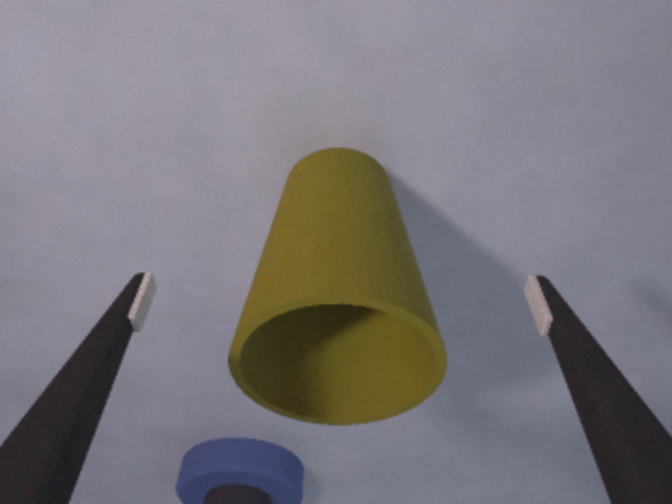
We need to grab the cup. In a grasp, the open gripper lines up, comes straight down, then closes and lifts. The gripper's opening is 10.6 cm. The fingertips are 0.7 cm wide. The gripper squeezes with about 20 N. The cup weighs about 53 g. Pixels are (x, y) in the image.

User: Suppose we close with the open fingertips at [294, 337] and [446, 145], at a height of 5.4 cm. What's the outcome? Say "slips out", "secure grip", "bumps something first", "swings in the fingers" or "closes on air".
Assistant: secure grip
